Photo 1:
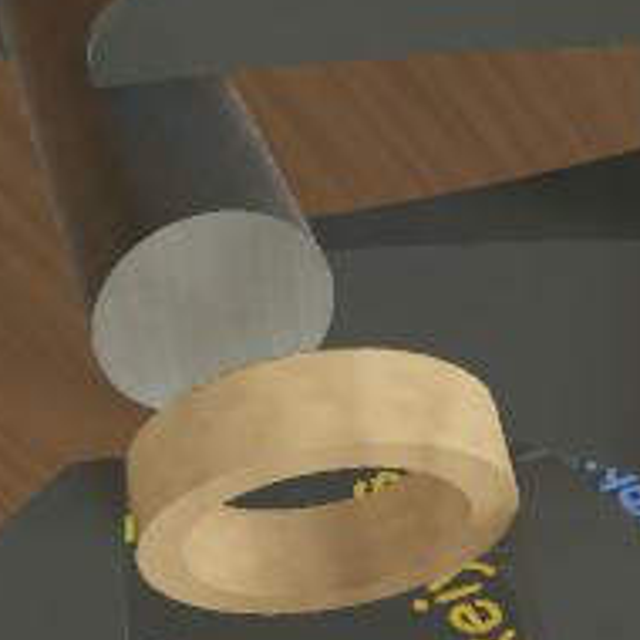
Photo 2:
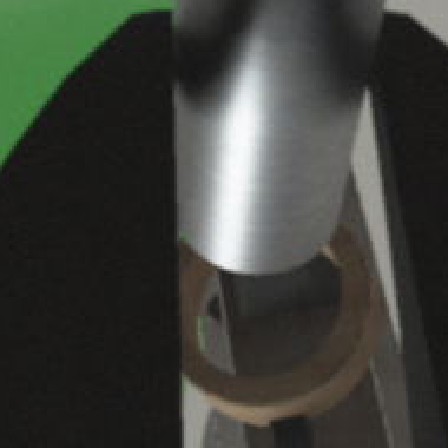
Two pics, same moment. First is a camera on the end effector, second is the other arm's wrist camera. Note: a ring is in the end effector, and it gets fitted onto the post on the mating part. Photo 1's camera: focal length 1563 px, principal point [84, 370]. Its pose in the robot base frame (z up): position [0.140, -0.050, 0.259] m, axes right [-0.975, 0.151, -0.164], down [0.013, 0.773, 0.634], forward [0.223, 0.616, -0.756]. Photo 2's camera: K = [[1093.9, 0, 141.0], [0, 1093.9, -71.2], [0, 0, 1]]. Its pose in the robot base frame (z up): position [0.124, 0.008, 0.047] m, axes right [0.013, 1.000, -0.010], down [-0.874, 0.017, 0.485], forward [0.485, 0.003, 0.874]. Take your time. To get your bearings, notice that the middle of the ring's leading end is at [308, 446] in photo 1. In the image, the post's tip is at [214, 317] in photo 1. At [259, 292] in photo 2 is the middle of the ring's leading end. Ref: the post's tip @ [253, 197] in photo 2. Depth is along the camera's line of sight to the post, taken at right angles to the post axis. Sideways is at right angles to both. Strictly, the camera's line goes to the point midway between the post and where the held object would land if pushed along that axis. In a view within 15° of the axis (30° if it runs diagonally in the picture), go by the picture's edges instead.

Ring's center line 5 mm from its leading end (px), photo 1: [321, 510]
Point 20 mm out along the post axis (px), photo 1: [284, 492]
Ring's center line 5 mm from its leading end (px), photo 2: [270, 308]
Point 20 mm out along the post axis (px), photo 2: [240, 292]
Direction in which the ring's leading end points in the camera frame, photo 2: [-0.33, -0.62, -0.71]
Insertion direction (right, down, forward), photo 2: [0.01, -0.75, -0.67]
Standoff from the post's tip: 14.5 mm
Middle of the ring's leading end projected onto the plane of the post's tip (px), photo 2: [269, 221]
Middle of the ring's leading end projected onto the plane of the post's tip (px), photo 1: [255, 324]
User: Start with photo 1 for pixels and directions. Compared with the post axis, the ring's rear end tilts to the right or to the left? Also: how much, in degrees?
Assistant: Left, 11°
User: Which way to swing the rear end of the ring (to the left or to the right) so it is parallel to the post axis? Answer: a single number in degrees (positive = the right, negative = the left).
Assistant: +11
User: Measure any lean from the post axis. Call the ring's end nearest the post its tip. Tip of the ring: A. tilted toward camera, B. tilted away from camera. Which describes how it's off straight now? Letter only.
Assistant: A
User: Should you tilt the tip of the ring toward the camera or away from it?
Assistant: away
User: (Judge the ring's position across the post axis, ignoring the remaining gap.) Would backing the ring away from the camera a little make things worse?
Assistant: Yes
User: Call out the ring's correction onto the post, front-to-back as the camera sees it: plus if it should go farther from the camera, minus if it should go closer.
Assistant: -2.2 mm
